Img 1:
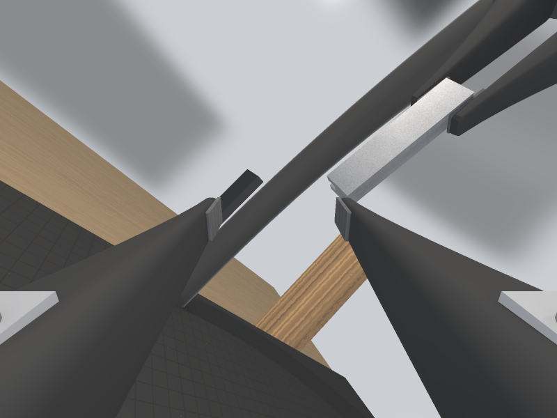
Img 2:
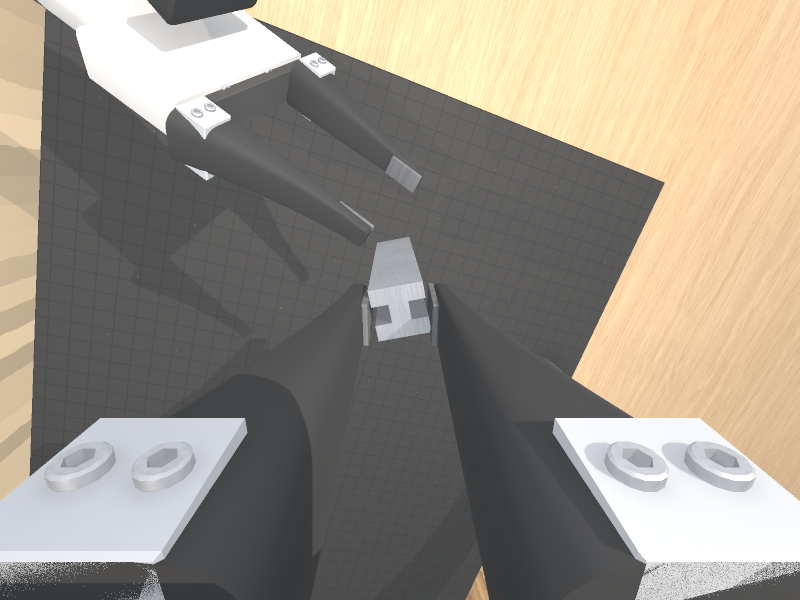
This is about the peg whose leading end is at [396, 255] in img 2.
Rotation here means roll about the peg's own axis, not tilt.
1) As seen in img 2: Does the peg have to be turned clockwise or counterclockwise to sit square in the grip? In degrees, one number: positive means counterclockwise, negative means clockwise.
-10
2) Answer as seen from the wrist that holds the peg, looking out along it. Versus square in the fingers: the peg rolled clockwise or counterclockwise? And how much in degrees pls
counterclockwise, 10°
